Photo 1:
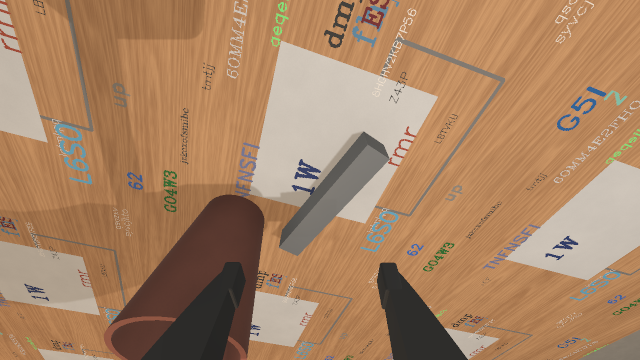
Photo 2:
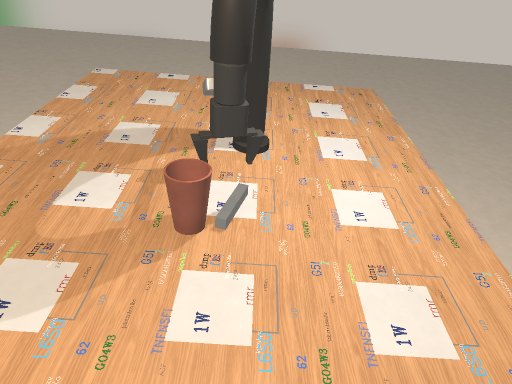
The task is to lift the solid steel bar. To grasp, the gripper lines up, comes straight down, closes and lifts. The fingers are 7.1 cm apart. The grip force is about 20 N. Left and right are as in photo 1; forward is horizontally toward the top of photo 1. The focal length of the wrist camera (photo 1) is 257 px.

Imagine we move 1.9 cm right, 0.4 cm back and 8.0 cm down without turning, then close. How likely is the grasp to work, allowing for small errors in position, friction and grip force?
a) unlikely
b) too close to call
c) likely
c

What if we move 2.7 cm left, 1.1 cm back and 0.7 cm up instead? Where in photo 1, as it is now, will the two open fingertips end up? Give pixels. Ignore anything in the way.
(192, 294) and (325, 295)

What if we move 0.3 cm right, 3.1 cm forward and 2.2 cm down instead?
(250, 199) and (384, 198)

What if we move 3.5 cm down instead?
(258, 225) and (368, 225)

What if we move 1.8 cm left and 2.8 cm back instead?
(222, 301) and (342, 301)
